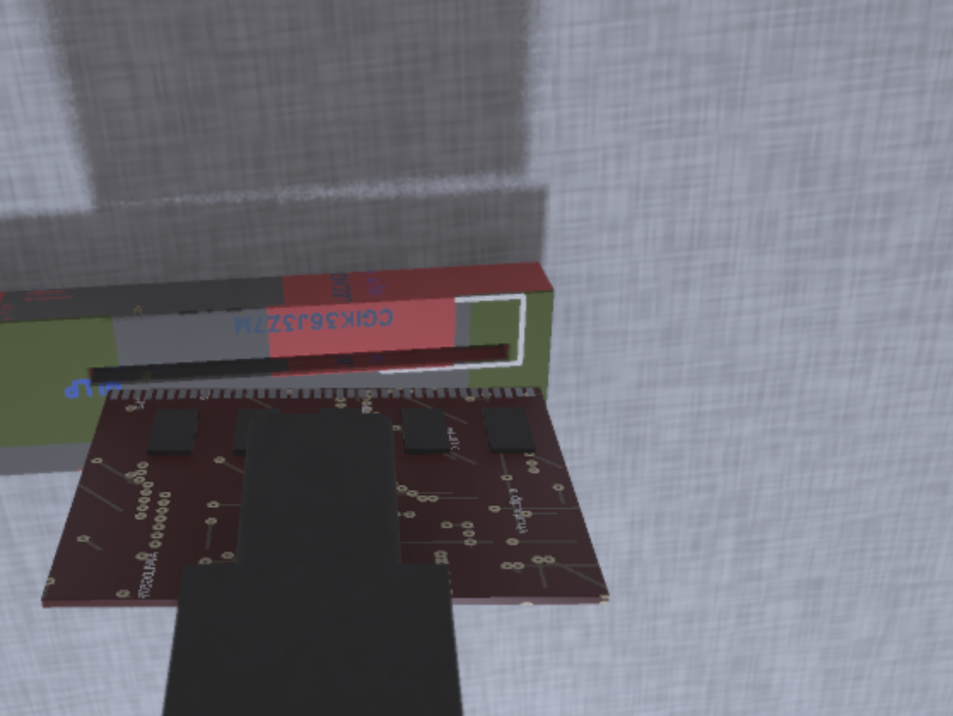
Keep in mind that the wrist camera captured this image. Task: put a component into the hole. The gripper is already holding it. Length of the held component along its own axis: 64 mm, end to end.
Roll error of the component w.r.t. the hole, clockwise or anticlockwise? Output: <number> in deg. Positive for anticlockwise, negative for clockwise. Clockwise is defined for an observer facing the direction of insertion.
-2

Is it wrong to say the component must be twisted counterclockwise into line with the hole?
No

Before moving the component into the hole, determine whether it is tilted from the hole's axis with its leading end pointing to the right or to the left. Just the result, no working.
Right

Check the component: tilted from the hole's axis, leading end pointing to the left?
No
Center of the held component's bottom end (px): [324, 391]
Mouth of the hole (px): [300, 364]
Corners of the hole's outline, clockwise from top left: [89, 368], [508, 344], [507, 359], [92, 384]
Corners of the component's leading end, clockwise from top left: [118, 388], [530, 386], [529, 394], [119, 396]
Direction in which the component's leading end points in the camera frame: [-0.01, -0.54, 0.84]
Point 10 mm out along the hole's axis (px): [302, 388]
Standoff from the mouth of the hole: 12.2 mm
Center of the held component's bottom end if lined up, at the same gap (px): [303, 393]
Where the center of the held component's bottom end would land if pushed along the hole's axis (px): [321, 362]
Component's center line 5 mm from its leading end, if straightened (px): [326, 404]
